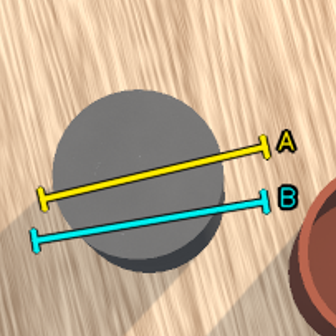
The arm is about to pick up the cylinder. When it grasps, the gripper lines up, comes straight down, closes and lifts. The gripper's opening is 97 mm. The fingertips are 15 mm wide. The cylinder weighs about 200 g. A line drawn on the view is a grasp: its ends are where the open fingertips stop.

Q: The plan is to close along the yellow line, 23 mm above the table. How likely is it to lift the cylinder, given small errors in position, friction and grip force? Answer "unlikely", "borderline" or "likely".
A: likely
